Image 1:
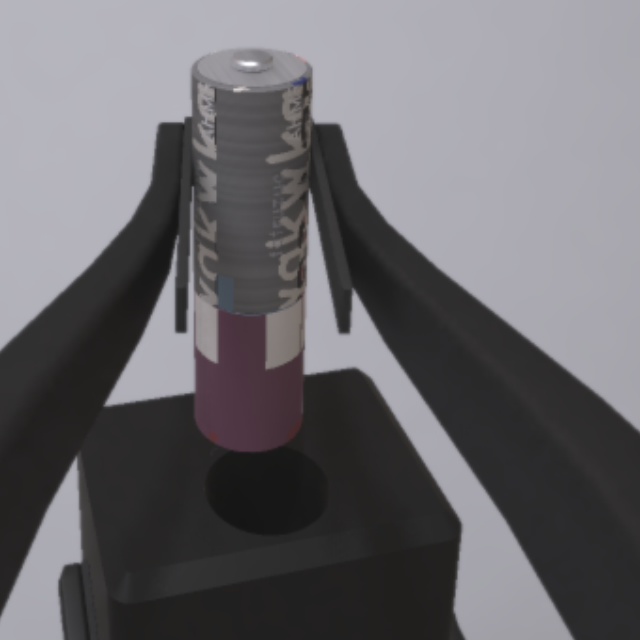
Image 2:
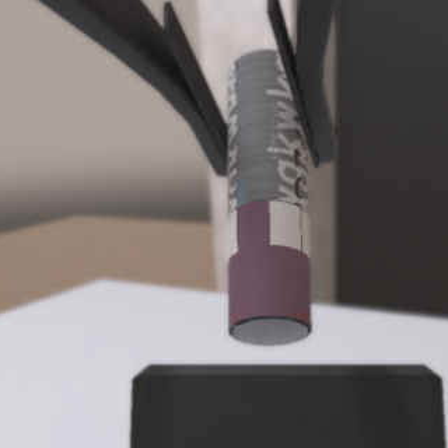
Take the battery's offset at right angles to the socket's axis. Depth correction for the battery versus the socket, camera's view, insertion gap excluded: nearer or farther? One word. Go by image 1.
nearer
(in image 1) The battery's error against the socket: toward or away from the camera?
Away
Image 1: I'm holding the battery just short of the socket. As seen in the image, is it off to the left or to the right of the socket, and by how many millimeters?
To the left, 3 mm
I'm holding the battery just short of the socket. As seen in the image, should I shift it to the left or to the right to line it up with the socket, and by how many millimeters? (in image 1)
To the right, 3 mm
